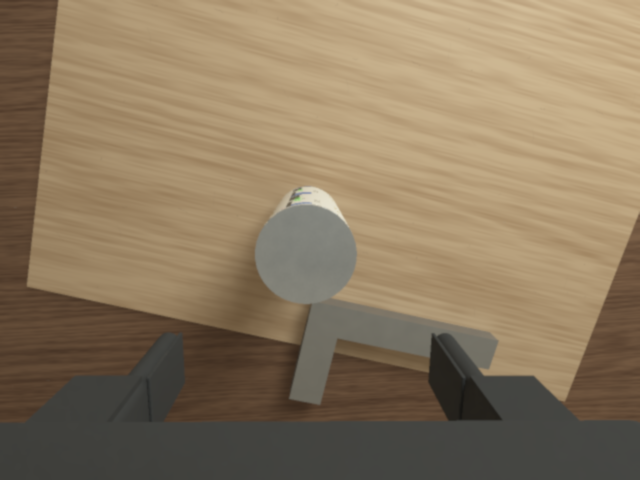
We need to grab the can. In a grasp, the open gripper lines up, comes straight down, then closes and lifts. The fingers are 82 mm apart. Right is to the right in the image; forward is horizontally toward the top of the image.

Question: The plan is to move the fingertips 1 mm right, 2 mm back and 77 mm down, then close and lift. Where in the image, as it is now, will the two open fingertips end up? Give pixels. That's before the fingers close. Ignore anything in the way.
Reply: [231, 288] and [389, 289]

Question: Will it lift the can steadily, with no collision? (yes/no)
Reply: no

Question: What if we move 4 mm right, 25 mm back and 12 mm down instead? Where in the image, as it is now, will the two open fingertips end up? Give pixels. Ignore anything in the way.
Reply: [207, 404] and [427, 404]

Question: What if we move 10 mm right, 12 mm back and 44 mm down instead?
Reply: [237, 335] and [422, 335]
